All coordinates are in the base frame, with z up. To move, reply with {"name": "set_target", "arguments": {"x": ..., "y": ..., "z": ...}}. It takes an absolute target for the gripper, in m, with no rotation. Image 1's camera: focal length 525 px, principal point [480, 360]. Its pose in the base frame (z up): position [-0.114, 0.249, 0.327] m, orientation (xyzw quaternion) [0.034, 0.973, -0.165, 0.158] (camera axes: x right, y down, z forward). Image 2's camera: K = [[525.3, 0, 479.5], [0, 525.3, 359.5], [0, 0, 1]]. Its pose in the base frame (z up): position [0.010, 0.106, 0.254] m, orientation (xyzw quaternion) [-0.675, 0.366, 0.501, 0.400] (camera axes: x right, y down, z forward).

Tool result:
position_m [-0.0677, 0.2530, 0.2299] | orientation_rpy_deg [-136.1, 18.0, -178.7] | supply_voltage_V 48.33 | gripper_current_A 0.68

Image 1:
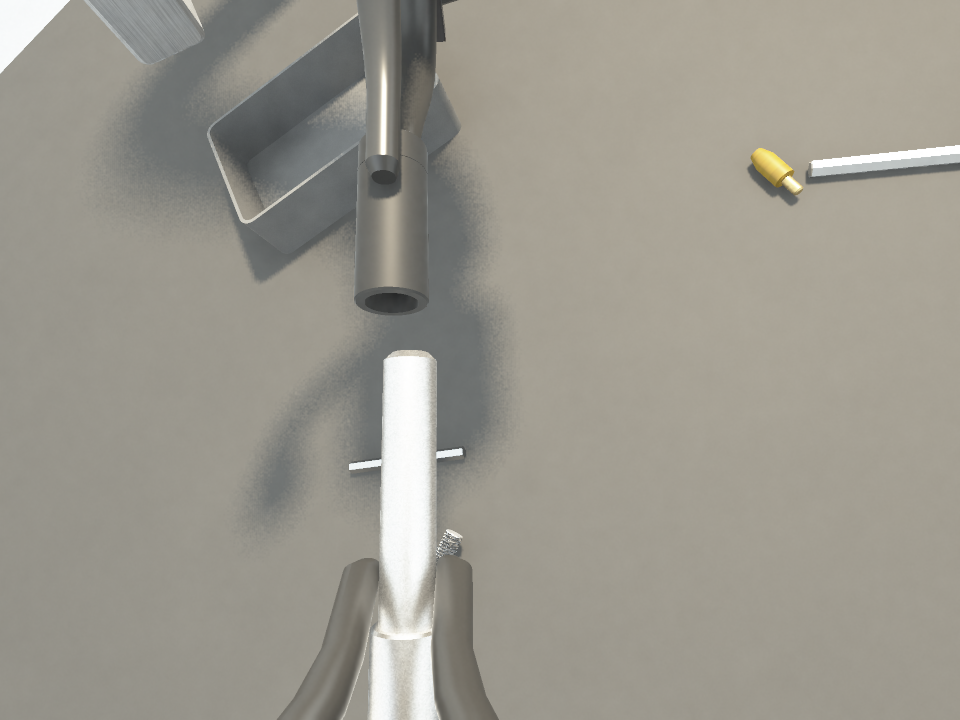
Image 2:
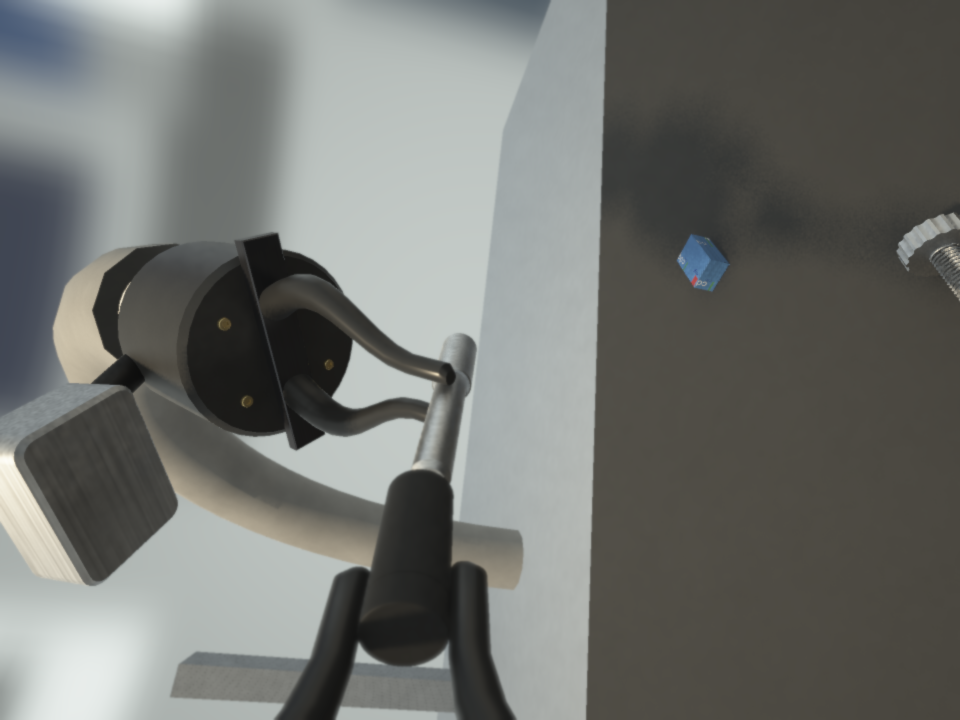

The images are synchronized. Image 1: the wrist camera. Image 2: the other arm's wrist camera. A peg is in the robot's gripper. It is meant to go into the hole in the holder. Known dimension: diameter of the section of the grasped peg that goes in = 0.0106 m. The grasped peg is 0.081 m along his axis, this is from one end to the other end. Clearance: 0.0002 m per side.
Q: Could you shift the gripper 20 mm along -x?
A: {"name": "set_target", "arguments": {"x": -0.0877, "y": 0.2530, "z": 0.2299}}
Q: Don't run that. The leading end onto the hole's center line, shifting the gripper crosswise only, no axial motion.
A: {"name": "set_target", "arguments": {"x": -0.0645, "y": 0.2531, "z": 0.2320}}
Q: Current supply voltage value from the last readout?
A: 48.33 V
